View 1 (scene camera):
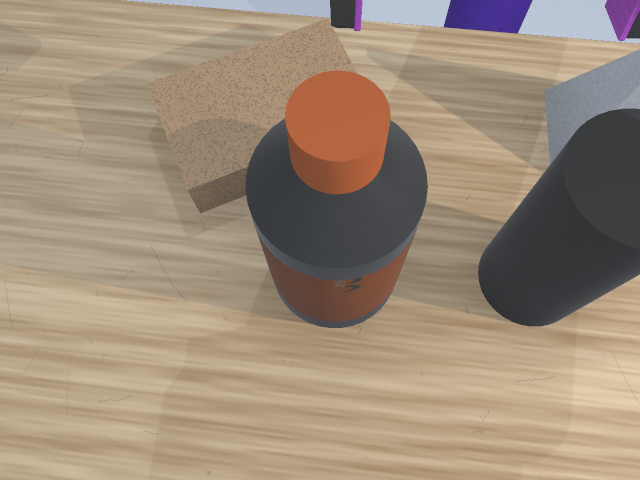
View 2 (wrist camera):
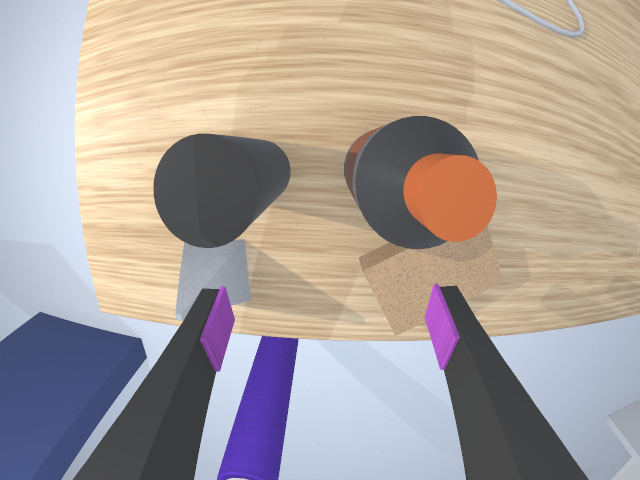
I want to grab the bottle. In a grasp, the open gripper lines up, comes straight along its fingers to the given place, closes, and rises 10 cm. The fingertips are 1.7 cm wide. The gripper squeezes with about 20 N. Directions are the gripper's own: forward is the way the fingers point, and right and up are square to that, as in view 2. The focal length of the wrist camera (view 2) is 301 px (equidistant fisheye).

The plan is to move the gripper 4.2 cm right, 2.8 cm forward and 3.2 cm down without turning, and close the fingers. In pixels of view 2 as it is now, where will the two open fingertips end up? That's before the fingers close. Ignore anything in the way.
(341, 310) and (476, 303)

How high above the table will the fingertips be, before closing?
9.2 cm

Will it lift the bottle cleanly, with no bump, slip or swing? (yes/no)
no
